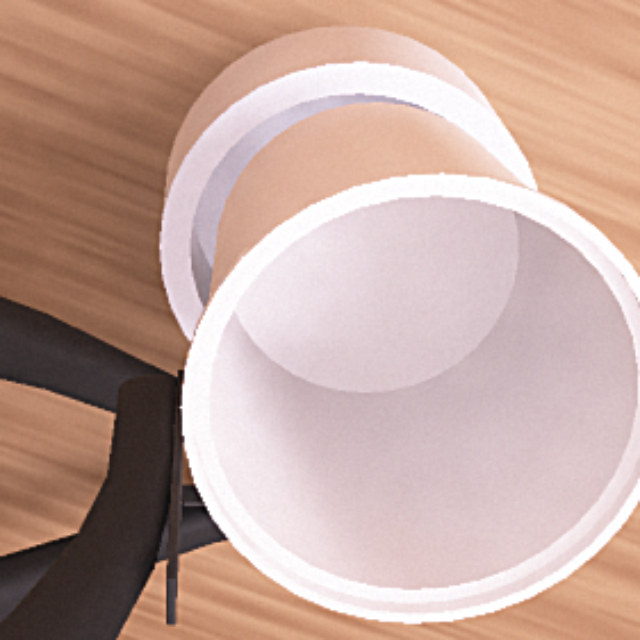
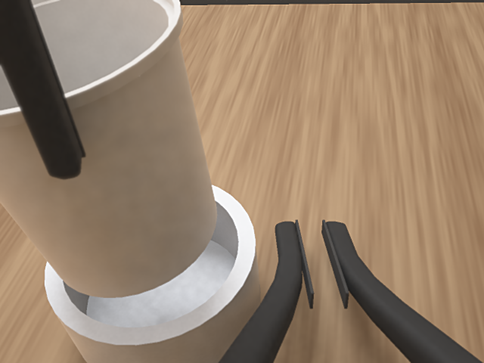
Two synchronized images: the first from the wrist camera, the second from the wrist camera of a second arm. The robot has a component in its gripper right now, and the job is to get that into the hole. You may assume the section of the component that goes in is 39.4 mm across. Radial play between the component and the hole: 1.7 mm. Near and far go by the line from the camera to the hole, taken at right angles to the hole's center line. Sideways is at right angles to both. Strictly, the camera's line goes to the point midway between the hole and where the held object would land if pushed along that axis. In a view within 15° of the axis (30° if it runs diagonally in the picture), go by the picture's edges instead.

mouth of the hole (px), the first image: (351, 249)
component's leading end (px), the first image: (370, 254)
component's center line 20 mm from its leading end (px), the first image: (389, 307)
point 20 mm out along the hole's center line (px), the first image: (366, 311)
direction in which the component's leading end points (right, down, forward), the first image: [-0.01, -0.31, 0.95]
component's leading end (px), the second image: (134, 225)
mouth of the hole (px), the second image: (150, 248)
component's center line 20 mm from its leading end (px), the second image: (105, 161)
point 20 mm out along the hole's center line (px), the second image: (131, 188)
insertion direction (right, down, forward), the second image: [0.09, 0.73, 0.68]
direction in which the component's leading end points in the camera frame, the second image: [0.16, 0.72, 0.68]
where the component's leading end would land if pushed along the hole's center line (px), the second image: (141, 245)
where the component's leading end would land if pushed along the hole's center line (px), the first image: (364, 234)
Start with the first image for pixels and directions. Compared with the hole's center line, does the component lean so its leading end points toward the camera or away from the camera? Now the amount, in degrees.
4 degrees away
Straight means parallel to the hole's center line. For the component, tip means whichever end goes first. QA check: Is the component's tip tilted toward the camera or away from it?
The tip is tilted 4° away from the camera.
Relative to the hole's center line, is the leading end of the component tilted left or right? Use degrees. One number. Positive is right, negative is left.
-1
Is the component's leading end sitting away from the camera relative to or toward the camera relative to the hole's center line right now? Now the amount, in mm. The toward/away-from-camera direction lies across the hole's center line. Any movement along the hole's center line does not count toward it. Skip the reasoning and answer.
1.6 mm toward
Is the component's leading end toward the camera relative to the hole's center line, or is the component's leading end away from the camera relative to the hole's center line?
toward
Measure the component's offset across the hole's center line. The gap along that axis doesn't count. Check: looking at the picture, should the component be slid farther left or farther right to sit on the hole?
Farther left
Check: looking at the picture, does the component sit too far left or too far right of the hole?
Too far right
